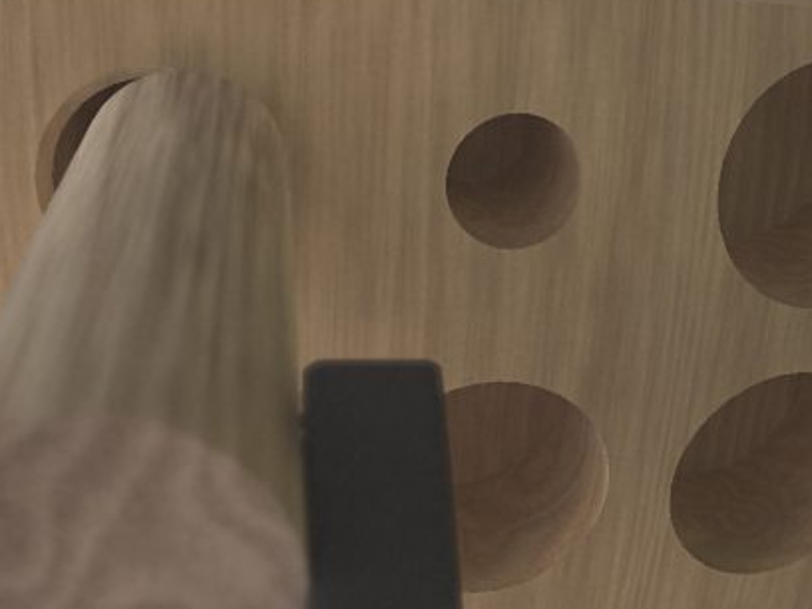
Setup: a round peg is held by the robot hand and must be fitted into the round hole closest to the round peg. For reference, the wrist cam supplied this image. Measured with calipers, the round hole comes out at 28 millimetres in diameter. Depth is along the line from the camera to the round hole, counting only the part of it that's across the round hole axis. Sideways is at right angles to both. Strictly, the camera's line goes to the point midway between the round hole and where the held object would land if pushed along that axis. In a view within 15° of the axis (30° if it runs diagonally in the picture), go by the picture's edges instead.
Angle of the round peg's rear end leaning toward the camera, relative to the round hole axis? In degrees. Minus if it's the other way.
-3.9
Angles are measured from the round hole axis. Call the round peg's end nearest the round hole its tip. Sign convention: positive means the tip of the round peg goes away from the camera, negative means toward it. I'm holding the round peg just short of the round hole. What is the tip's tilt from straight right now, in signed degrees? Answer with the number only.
-3.9
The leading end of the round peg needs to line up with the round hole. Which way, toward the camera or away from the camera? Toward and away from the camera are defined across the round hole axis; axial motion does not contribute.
Away
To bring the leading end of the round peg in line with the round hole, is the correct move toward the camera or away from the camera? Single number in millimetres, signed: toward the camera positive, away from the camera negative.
-3.8
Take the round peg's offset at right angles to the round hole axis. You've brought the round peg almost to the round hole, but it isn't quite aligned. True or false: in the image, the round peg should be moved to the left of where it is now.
True
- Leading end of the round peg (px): (184, 170)
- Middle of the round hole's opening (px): (150, 181)
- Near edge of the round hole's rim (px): (183, 86)
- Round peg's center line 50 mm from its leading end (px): (144, 358)
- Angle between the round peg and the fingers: 28.6°
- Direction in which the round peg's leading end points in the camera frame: [0.00, -0.40, 0.92]
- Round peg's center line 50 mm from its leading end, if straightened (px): (140, 321)
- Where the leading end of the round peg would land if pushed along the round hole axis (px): (186, 165)
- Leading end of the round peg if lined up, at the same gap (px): (147, 187)
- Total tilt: 4.2°
